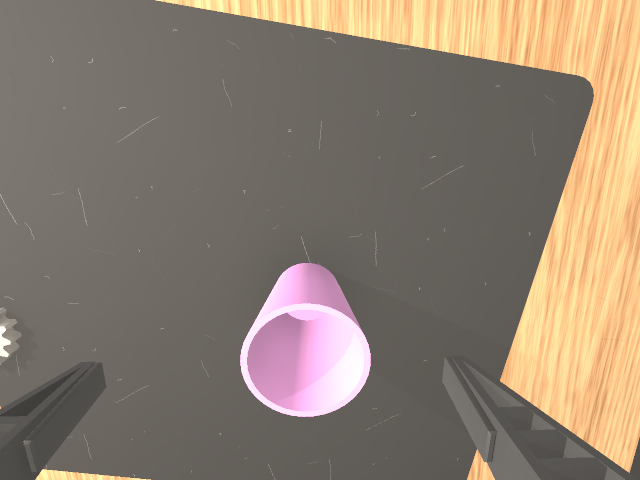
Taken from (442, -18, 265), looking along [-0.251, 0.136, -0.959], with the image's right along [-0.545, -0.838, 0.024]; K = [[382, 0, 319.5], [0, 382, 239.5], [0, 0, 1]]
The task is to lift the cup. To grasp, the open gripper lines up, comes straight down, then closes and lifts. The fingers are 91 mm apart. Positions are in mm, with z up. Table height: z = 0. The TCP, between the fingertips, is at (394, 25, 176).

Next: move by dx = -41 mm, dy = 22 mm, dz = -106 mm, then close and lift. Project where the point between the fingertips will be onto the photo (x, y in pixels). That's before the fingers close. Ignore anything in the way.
(301, 327)

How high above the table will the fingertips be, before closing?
70 mm

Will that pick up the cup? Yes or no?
Yes

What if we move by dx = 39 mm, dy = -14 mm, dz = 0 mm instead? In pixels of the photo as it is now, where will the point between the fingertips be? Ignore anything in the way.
(228, 225)

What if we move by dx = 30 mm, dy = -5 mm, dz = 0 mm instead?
(223, 275)

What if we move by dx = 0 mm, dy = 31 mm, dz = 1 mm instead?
(181, 429)

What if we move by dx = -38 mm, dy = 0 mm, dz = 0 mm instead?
(348, 462)

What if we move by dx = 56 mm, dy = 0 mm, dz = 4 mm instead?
(130, 203)

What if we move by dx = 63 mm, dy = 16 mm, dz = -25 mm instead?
(116, 194)

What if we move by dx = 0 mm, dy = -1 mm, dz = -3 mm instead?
(278, 363)

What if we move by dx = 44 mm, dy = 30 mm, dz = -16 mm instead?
(109, 278)
